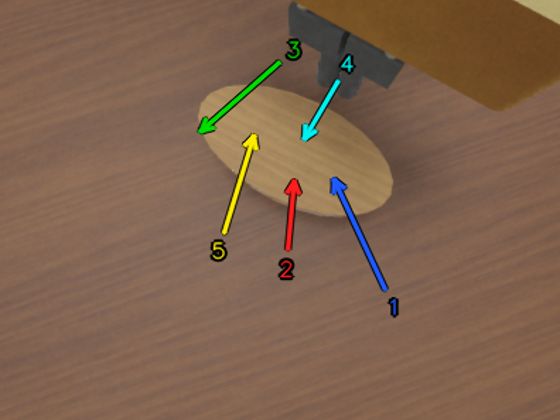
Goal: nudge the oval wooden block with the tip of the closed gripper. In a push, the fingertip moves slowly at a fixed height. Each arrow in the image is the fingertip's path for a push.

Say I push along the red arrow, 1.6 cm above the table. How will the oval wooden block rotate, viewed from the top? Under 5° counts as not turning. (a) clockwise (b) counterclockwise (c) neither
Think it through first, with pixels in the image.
The push goes from (288, 249) to (294, 181).
In the image, it goes mostly up.
The center of mass is at (294, 154).
The push's line passes through the center of mass.
Pushing up, through the center of mass, slides it with almost no turn.
Answer: c
